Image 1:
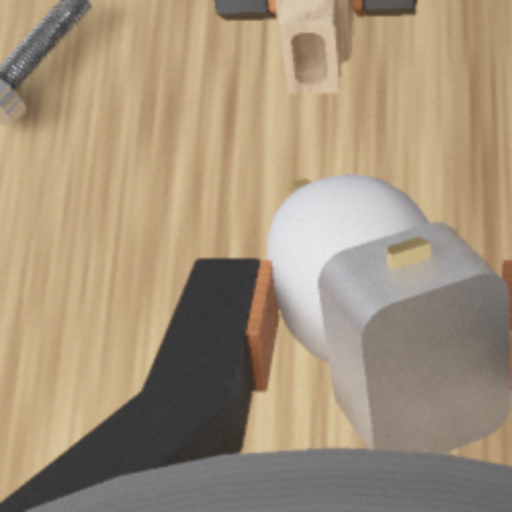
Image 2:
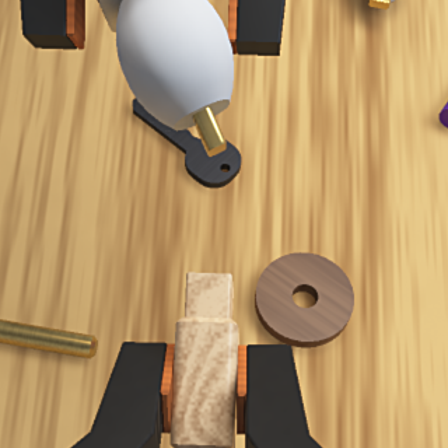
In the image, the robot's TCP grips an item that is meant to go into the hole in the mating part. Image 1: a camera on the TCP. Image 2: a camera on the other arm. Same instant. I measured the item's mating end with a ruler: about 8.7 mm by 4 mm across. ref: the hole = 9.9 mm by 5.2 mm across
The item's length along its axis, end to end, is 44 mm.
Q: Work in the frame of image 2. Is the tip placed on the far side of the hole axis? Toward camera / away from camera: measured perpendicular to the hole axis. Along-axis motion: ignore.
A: yes
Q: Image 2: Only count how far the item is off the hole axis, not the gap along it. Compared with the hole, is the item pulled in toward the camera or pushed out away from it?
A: Pushed out
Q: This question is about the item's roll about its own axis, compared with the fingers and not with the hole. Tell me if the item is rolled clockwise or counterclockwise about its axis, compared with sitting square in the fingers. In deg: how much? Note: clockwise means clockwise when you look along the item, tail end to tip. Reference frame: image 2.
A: 4 deg counterclockwise
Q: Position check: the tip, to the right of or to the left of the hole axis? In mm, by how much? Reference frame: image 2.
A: 0.1 mm right
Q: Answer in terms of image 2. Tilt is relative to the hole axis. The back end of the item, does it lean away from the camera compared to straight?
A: No
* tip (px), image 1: (301, 205)
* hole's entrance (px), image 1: (310, 59)
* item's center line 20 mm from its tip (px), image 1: (357, 274)
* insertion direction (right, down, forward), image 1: [-0.02, -0.80, 0.61]
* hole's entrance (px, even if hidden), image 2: (211, 281)
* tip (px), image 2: (217, 150)
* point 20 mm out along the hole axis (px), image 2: (215, 179)
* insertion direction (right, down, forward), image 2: [-0.04, 0.99, -0.11]
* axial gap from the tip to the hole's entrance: 27.6 mm
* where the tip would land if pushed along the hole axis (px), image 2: (211, 286)
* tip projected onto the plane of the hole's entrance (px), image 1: (312, 79)
